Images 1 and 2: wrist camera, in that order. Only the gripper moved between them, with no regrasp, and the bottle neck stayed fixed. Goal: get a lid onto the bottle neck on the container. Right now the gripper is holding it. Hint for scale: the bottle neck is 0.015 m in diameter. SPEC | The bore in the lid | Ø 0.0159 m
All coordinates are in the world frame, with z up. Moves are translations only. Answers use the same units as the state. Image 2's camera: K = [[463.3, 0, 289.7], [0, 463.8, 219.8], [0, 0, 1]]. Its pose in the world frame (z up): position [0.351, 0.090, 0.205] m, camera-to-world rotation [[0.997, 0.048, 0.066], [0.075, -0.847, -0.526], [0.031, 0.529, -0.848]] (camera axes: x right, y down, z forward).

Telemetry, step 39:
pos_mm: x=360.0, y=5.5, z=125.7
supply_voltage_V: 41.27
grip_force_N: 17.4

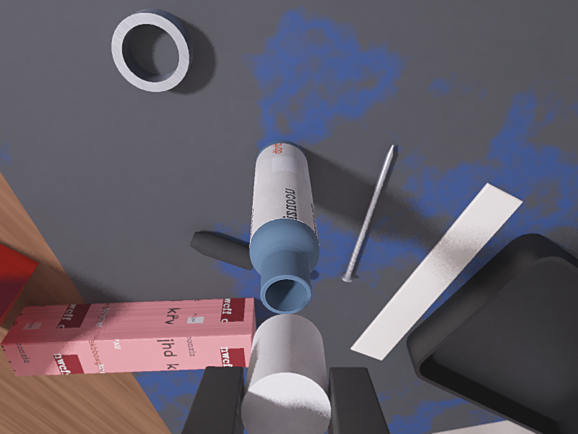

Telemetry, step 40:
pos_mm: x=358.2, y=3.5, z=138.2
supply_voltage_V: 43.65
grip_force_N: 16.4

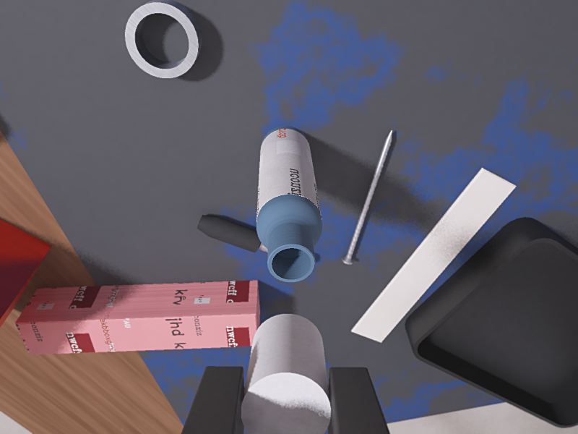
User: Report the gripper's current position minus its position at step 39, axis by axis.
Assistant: x=-1.8, y=-2.0, z=12.5
